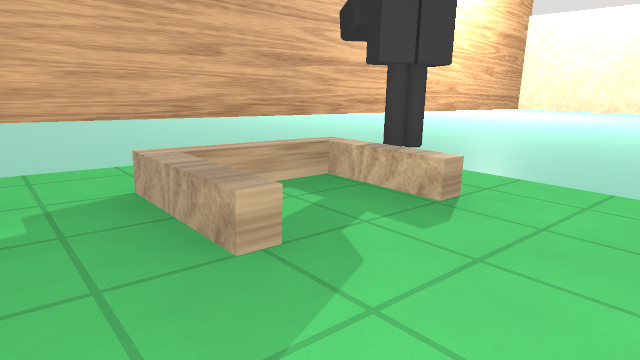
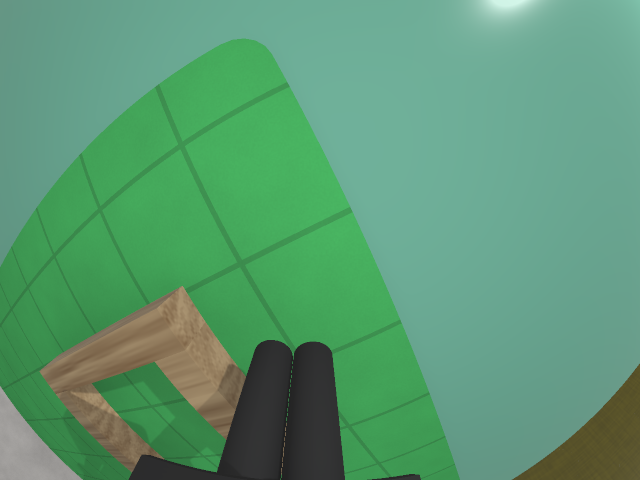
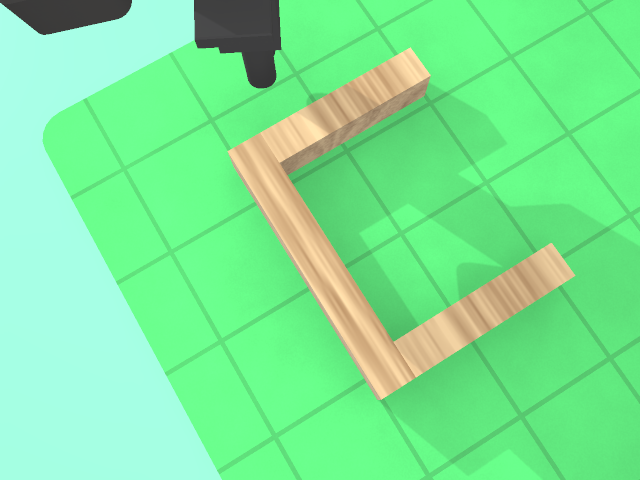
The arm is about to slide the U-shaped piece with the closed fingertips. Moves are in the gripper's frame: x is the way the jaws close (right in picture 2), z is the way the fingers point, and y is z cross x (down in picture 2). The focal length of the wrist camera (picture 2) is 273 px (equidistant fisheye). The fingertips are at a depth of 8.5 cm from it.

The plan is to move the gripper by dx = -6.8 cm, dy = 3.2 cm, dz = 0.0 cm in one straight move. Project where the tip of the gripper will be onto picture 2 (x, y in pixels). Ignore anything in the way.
(145, 393)

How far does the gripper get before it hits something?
About 2.1 cm
